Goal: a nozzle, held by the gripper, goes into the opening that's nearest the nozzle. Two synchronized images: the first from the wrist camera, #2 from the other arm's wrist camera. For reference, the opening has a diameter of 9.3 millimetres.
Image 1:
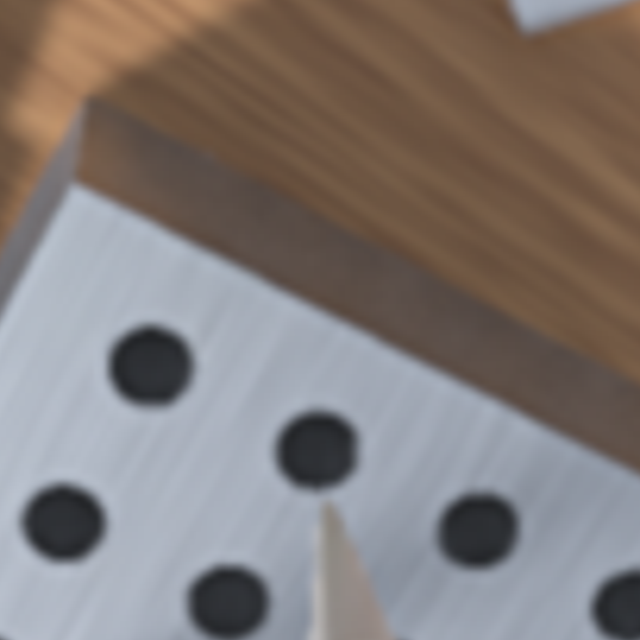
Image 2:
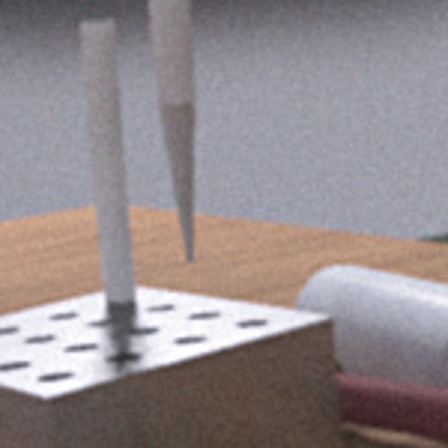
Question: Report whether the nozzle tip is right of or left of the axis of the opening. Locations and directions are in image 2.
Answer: right

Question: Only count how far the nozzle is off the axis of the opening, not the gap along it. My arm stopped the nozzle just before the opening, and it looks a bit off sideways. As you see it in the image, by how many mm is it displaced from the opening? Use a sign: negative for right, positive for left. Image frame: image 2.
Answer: -2 mm

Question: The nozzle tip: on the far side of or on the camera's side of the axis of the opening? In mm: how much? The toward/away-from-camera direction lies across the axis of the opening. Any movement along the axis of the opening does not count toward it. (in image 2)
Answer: camera's side, 1 mm

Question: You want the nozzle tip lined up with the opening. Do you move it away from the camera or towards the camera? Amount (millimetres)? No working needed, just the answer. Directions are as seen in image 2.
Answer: away, 1 mm
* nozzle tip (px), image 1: (328, 508)
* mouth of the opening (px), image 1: (317, 451)
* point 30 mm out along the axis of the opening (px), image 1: (338, 574)
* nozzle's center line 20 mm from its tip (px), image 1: (344, 601)
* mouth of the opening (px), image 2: (190, 340)
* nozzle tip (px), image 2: (190, 261)
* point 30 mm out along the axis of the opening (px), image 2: (179, 217)
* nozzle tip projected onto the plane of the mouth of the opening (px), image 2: (198, 339)
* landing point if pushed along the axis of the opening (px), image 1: (315, 434)
